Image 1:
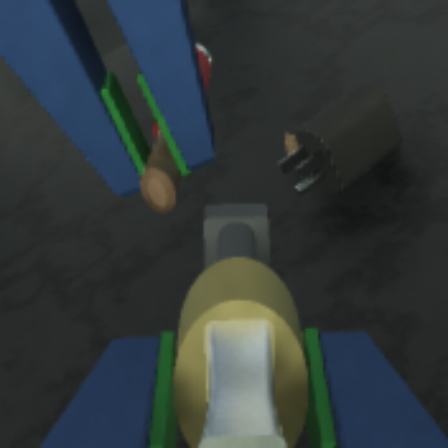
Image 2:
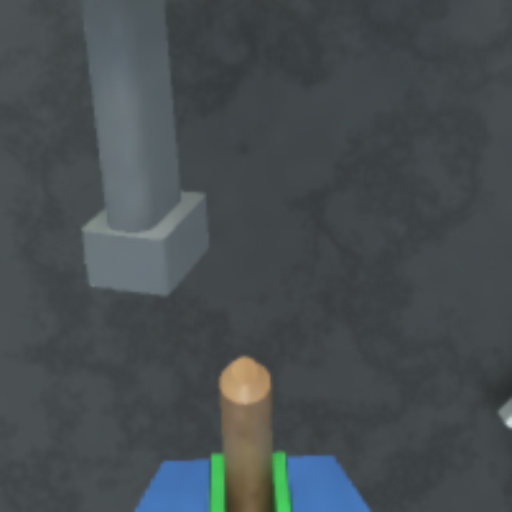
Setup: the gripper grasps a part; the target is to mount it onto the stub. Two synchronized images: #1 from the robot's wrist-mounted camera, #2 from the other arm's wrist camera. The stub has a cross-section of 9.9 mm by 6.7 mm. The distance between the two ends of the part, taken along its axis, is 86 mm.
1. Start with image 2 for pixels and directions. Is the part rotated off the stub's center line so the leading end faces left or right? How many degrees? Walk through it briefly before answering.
Leading end at (151, 266)
30 mm back along its center line: (129, 56)
If it were straight, that would be at (135, 56)
The difference has a component of 5.5 px left
At about 7.82 px/mm, that's 5.5 / 7.82 = 0.7 mm
Its back end leans asin(0.7 / 30) = 1° that way, so its leading end points right
Answer: 1° right

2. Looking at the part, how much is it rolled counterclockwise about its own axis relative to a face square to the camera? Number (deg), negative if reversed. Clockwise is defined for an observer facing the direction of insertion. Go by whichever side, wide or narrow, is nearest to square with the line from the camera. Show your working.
Across its leading end, its midline runs from (112, 261) to (190, 271)
Square to the camera, that would run from (107, 271) to (194, 261)
So it's rolled about 28° clockwise
Answer: -28

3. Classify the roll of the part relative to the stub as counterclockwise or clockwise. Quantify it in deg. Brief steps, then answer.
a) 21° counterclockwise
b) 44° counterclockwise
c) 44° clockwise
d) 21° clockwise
Across its leading end, its midline runs from (112, 261) to (190, 271)
Matched to the stub, that would run from (107, 268) to (194, 263)
So it's rolled about 21° clockwise
Answer: d

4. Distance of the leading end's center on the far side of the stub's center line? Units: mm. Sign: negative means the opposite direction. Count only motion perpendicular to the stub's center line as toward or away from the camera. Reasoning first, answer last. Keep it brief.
Image 2: leading end at (151, 266), stub at (244, 370)
Image 1: leading end at (236, 240), stub at (157, 193)
Let g be the gap along the axis, d the offset away from image 2's camera, and s the offset to the right in image 2
s ≈ -11.8 mm
In image 2 it looks 14.6 mm out along the axis: 0.83 g + 0.55 d + 0.03 s = 14.6
In image 1 it looks 17.6 mm across the axis (right is positive): 0.68 d - 0.74 s = 17.6
Solving: g = 9.4 mm, d = 13.0 mm
Answer: 13.0
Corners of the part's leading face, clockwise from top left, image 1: (204, 204), (266, 202), (268, 277), (207, 278)
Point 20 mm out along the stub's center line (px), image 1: (147, 226)
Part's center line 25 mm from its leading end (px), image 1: (238, 292)
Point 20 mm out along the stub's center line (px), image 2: (239, 231)
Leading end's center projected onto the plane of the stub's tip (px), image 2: (155, 324)
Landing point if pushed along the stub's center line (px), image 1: (237, 224)

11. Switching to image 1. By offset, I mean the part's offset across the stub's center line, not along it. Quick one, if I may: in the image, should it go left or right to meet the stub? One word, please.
left

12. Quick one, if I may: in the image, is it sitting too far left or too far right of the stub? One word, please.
right
